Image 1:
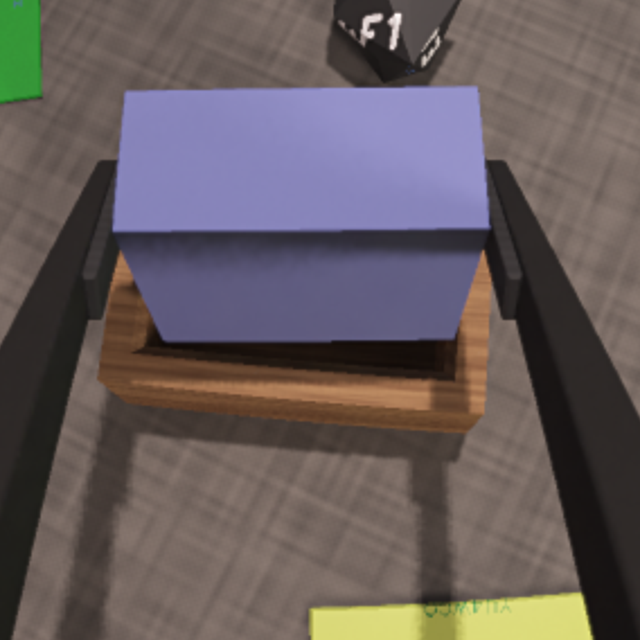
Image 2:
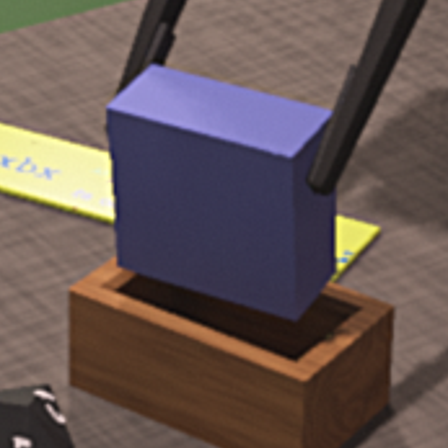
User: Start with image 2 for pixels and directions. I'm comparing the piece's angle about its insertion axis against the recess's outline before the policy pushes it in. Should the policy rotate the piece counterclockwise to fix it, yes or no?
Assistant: No.

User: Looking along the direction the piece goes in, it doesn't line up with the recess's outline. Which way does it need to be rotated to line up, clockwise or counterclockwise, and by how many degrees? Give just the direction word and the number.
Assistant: clockwise 5

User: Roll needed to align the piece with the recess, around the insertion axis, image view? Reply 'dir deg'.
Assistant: cw 5

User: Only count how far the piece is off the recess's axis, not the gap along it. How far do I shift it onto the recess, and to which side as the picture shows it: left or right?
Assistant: 1.2 mm to the right

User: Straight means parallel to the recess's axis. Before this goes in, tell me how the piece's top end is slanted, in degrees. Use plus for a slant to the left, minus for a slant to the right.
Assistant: +3°

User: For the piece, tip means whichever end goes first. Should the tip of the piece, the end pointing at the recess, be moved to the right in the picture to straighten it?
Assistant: No

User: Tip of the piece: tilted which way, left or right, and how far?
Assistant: 3° to the right

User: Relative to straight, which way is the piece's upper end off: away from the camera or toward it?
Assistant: Its upper end is off toward the camera.

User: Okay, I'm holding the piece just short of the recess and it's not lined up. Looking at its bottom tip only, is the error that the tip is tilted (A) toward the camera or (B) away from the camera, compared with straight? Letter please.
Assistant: B

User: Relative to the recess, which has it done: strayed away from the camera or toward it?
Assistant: away

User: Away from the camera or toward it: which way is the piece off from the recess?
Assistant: away

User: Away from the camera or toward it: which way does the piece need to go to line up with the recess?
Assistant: toward
